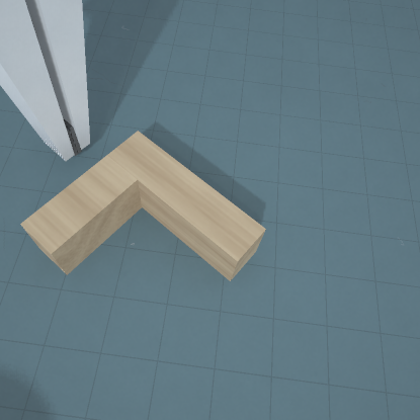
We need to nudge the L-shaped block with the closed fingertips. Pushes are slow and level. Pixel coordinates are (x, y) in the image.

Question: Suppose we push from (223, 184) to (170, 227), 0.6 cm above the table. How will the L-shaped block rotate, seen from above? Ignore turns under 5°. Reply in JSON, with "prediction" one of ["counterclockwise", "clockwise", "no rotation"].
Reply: {"prediction": "clockwise"}

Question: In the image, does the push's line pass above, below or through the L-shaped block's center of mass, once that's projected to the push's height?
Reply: Below it

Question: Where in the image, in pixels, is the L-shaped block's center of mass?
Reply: (147, 208)

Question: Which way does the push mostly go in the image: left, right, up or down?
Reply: left
